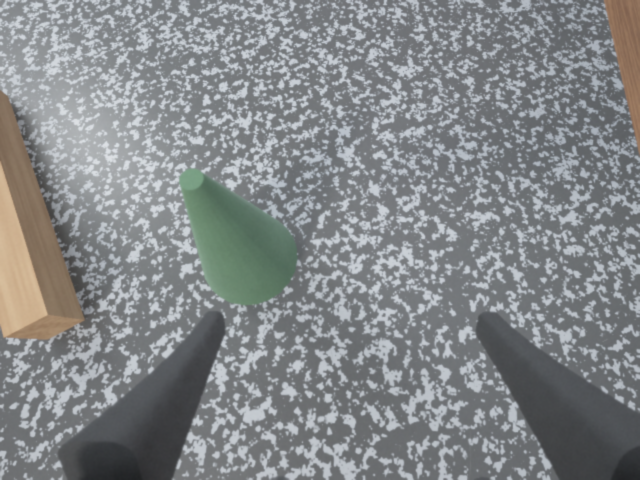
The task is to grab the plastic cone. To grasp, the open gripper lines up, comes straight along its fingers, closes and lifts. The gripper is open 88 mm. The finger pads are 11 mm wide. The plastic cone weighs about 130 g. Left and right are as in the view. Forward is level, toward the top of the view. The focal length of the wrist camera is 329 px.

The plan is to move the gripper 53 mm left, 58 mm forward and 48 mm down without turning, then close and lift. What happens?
It's held firmly, and lifts cleanly.

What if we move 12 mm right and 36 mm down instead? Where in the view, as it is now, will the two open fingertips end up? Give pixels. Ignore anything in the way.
[273, 330] and [467, 330]

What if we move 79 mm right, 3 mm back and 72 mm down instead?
[403, 340] and [563, 340]

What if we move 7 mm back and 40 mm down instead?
[247, 346] and [440, 346]

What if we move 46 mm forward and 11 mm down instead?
[242, 215] and [448, 215]

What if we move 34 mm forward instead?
[233, 232] and [463, 232]

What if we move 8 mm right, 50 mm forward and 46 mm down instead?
[273, 234] and [438, 234]

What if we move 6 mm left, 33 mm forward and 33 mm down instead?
[238, 259] and [422, 259]

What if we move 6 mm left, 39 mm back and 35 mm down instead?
[223, 428] and [438, 429]
